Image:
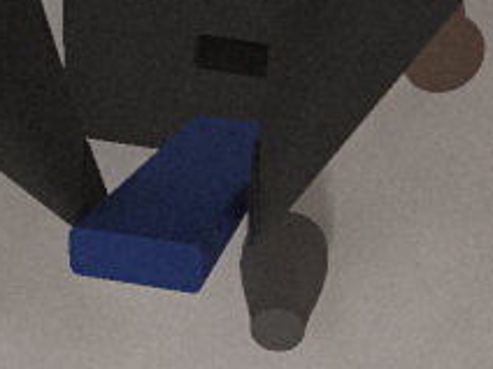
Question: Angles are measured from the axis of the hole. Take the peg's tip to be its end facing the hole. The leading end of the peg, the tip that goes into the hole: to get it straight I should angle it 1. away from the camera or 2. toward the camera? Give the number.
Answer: 2
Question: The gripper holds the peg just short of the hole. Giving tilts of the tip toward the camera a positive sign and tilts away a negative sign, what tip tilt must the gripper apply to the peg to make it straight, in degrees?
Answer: +5°
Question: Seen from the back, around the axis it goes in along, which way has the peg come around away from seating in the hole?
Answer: Counterclockwise
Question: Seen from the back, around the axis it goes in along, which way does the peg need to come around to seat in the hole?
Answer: Clockwise
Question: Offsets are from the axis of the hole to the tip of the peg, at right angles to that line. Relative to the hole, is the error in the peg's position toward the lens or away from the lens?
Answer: Away from the lens
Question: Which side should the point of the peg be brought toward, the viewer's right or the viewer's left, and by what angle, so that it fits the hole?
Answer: The viewer's left, 9°
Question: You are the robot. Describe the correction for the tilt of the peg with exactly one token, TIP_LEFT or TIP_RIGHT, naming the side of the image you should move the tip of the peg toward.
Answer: TIP_LEFT
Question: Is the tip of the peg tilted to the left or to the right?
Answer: The tip is tilted to the right.
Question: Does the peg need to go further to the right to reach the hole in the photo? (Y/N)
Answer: N
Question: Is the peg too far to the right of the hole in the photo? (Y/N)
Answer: Y
